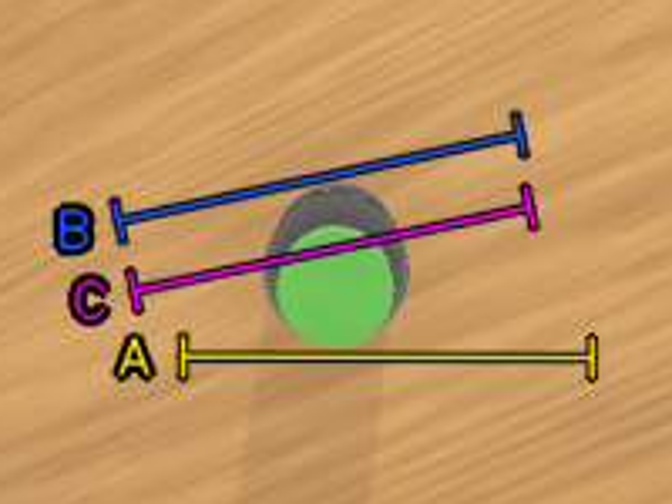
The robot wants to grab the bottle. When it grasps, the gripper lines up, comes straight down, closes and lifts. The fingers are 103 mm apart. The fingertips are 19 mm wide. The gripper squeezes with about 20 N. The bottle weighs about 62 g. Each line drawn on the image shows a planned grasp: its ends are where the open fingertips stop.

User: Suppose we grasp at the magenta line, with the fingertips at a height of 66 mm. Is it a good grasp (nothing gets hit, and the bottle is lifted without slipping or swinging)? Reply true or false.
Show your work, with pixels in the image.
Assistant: Open fingertips: (134, 291) and (529, 207)
Way in: clear.
The fingers overlap it by 20 mm from their tips.
Width at the pads: 32 mm
Once gripped, the pads press on it about 25° from head-on.
Weight: about 62 g
Center of mass: (336, 261), 6 mm horizontally from the middle of where it's gripped
The pads can hold that.
Answer: true
